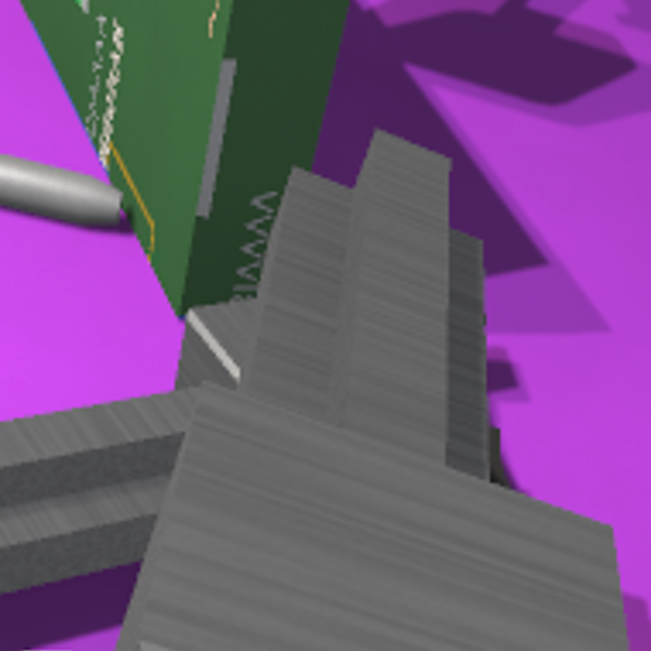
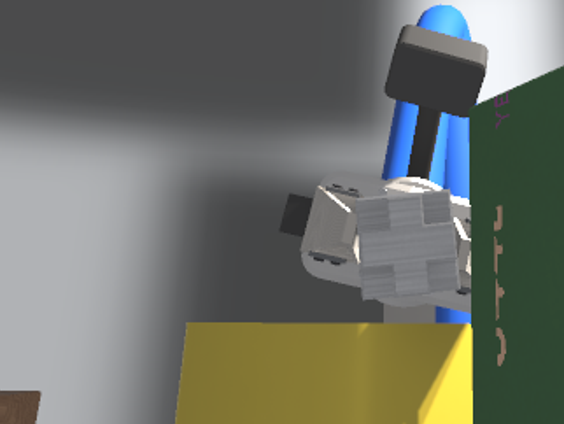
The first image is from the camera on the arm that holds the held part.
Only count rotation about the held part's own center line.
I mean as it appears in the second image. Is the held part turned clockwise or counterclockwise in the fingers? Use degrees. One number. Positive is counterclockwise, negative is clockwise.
18

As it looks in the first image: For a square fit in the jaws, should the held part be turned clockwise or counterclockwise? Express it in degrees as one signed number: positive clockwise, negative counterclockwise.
-18

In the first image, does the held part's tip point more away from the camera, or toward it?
away
